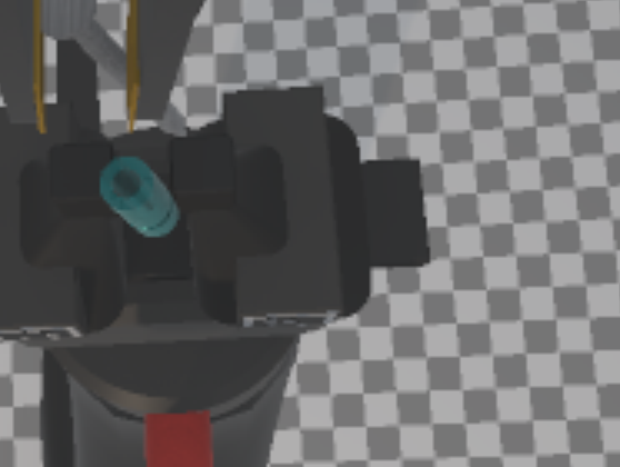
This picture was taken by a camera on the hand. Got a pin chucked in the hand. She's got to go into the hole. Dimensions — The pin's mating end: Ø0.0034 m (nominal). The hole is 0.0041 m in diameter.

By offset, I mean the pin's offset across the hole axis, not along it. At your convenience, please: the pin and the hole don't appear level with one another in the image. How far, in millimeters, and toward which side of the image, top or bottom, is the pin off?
Toward the top, 6.2 mm

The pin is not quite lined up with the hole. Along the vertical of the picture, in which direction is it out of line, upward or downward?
Upward

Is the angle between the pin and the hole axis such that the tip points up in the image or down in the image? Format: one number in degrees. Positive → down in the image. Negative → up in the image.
10

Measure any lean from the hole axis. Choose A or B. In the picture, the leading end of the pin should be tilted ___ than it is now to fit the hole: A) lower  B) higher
B

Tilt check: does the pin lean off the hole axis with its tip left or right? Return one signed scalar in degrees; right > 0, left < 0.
12

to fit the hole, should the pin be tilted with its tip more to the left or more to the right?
left

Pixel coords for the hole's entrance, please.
[126, 183]

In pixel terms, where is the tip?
[185, 135]

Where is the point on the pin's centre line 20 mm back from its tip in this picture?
[127, 74]

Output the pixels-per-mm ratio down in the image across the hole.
7.1

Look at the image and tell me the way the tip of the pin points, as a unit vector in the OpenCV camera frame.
[0.41, 0.42, 0.81]

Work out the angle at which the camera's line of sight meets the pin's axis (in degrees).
32

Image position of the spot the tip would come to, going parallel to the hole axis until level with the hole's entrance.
[186, 137]

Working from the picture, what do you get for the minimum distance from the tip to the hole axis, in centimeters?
1.05
